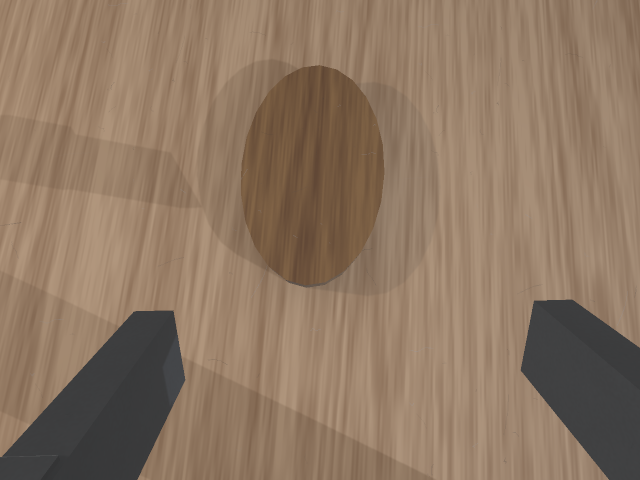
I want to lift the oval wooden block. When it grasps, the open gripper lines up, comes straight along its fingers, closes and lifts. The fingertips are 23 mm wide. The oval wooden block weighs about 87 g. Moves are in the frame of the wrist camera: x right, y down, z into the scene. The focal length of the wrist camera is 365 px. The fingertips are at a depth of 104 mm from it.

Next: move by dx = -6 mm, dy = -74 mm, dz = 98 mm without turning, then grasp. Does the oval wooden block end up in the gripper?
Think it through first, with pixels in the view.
Open fingertips: (236, 160) and (414, 156)
Their height above the table: 13 mm
Way in: clear.
The fingers overlap it by 15 mm from their tips.
Width at the pads: 75 mm
Once gripped, the pads press on it head-on.
Weight: about 87 g
Center of mass: (313, 175)
The pads can hold that.
Answer: Yes

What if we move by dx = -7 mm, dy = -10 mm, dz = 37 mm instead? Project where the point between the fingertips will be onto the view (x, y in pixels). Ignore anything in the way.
(326, 288)

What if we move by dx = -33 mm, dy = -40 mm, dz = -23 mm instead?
(216, 187)
